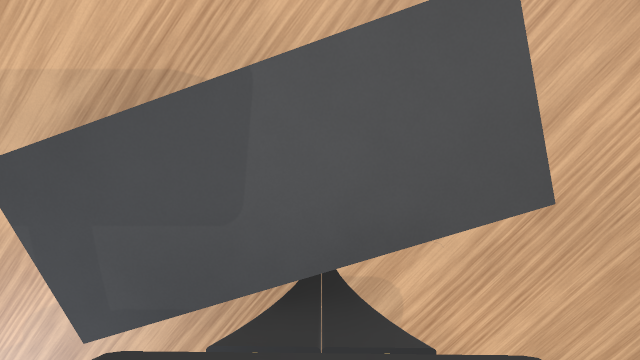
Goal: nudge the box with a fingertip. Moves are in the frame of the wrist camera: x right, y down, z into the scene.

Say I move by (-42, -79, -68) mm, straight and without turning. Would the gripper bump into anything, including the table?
Yes.

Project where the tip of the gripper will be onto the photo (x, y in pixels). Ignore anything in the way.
(152, 24)

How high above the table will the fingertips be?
50 mm

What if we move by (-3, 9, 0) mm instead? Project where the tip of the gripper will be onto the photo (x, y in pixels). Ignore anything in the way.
(314, 296)

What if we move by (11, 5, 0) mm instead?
(347, 285)
